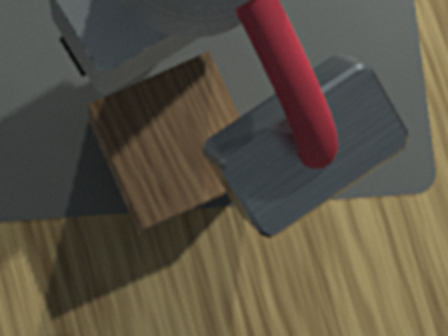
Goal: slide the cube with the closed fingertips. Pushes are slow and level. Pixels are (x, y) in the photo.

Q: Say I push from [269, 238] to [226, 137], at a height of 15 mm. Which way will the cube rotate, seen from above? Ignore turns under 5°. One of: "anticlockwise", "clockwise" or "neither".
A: anticlockwise
